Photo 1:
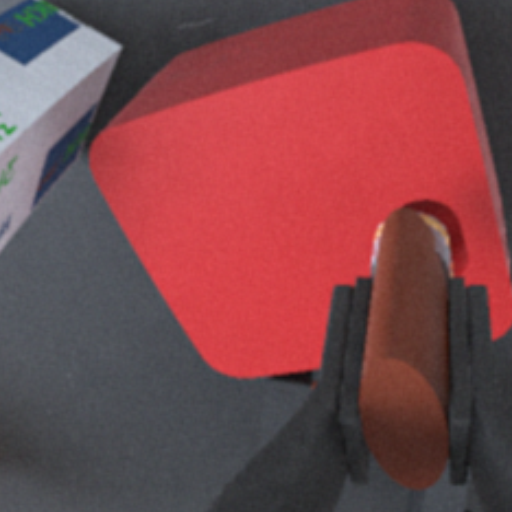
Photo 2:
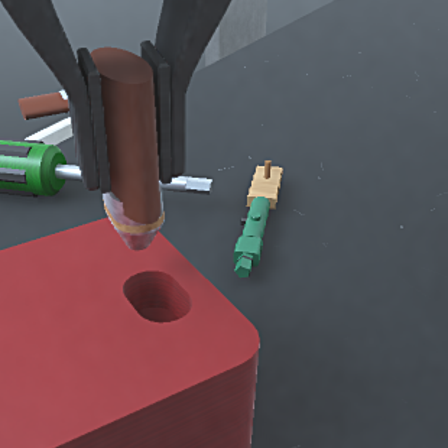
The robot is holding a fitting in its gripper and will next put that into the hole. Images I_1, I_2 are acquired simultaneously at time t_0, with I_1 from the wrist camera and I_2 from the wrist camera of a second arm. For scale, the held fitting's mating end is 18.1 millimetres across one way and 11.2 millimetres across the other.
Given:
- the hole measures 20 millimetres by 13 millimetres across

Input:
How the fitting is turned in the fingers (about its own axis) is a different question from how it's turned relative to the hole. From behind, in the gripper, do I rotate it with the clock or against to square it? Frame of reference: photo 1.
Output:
with
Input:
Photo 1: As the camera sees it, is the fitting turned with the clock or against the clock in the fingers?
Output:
against
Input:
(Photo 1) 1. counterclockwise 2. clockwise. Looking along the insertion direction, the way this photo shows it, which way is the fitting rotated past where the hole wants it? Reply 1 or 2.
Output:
2
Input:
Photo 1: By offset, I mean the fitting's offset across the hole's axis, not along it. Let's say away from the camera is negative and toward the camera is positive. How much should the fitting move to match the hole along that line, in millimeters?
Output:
-9 mm
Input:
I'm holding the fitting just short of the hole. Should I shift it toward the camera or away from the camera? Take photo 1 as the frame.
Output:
I should shift it away from the camera.
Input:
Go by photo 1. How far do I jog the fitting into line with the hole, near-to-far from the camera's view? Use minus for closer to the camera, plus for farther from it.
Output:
+9 mm
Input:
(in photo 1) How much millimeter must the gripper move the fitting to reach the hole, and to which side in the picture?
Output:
2 mm to the right
